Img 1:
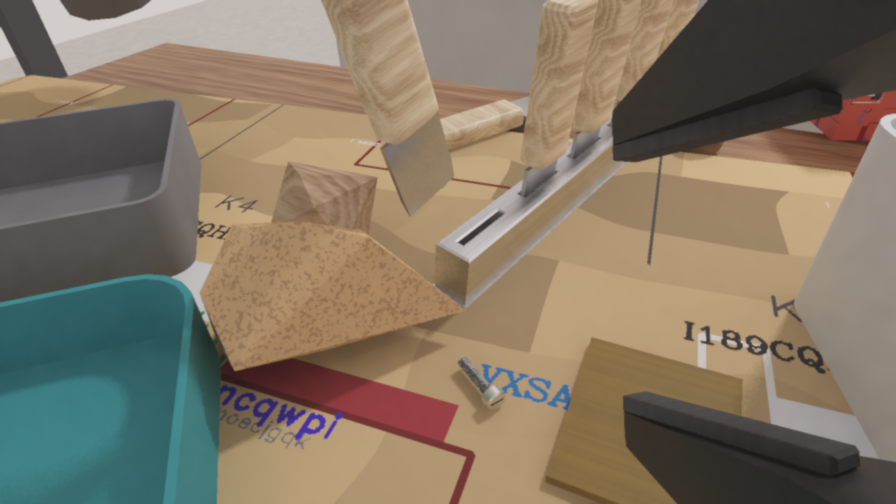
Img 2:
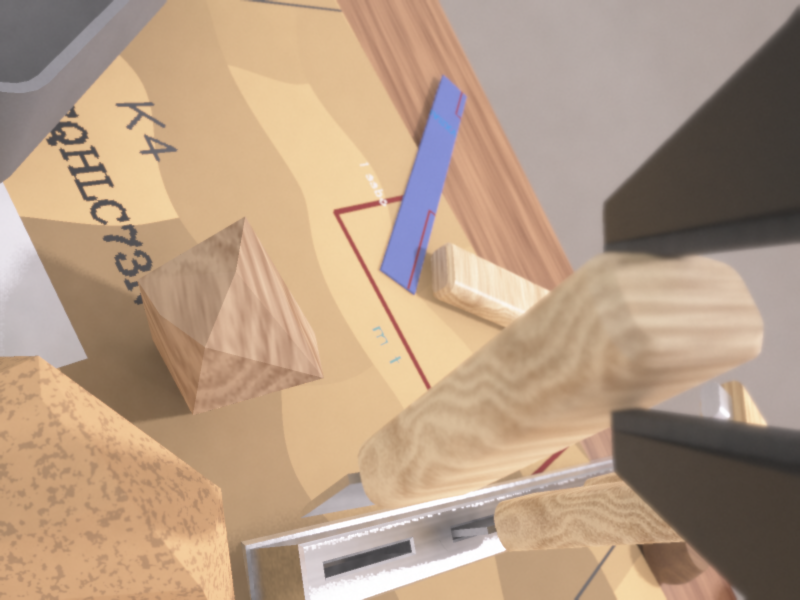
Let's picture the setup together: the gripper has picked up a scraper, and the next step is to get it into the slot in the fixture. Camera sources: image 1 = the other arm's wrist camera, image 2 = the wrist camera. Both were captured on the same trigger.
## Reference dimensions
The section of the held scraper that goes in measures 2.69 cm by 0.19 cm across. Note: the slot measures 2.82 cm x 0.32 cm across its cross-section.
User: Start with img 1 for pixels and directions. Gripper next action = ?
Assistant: Swing the scraper's back end 16° right and 5° away from the camera, pivoting on its leading end. Roll it 3° counterclockwise, as seen from its back end. Move the scraper 20.2 mm right and 4.5 mm away from the camera. Then guide it straight in.

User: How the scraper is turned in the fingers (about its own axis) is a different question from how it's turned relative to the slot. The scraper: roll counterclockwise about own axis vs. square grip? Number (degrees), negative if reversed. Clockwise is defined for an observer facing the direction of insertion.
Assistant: -1
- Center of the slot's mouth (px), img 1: (481, 226)
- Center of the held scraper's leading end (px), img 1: (432, 195)
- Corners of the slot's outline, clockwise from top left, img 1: (457, 241), (498, 209), (504, 212), (463, 244)
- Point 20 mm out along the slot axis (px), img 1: (485, 185)
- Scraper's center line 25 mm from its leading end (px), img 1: (413, 141)
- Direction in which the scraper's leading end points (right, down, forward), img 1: [0.24, 0.68, 0.69]
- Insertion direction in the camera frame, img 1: [-0.04, 0.75, 0.65]
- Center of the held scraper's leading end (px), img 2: (354, 506)
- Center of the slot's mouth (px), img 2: (372, 557)
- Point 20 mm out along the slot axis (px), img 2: (425, 554)
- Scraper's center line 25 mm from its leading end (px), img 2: (401, 477)
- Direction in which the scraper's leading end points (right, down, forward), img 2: [-0.42, 0.46, 0.78]
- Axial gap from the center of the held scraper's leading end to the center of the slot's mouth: 16.7 mm
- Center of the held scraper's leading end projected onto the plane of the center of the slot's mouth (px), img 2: (312, 512)
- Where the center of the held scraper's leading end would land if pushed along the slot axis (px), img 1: (431, 229)

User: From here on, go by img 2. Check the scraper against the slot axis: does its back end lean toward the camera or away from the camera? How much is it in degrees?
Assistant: 15° toward

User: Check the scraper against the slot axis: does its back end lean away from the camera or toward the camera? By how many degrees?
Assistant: 15° toward
